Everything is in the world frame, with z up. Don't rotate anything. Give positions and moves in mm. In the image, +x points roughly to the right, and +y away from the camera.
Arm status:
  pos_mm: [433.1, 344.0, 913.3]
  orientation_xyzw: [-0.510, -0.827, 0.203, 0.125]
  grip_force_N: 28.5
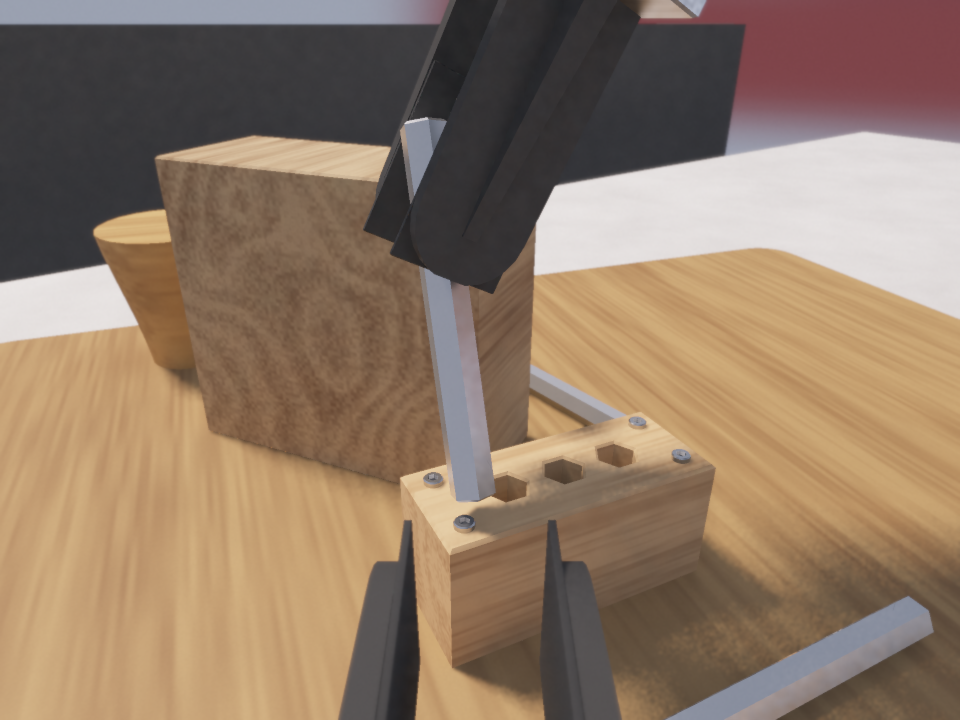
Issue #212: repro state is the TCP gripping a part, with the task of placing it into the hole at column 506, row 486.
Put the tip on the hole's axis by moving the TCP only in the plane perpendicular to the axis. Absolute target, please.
[439.7, 354.1, 913.3]

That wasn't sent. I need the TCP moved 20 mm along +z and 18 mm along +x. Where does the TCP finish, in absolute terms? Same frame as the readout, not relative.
[451.1, 344.0, 933.3]
